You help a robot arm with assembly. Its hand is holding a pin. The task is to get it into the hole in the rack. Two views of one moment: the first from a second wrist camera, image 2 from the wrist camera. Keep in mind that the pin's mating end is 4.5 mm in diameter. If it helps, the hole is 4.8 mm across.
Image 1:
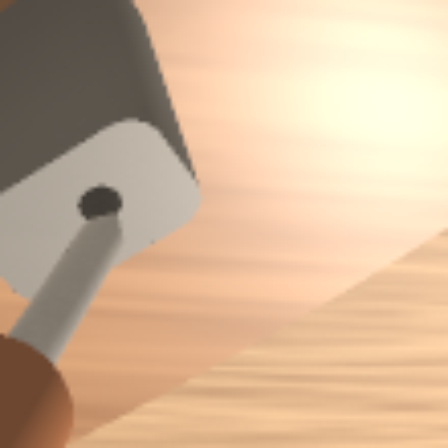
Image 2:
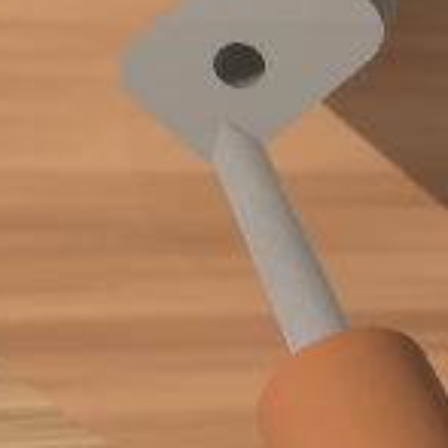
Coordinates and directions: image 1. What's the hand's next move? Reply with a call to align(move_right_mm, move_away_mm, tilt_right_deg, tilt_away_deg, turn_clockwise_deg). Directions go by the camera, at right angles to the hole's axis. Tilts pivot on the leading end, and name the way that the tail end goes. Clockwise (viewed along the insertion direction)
align(-1.3, 3.5, 15, 19, 0)
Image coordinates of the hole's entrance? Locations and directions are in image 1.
x=100, y=204
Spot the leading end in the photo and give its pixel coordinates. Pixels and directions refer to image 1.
x=114, y=216
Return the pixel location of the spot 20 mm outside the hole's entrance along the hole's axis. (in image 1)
x=121, y=322
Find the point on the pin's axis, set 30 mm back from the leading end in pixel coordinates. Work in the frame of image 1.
x=38, y=339
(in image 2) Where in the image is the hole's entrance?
x=239, y=65
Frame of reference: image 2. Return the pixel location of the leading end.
x=225, y=122
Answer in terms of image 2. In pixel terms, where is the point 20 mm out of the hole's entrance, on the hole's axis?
x=192, y=122
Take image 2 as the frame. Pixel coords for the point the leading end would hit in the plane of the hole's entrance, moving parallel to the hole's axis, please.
x=241, y=101
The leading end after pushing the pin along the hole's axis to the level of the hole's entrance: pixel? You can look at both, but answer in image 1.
x=106, y=175
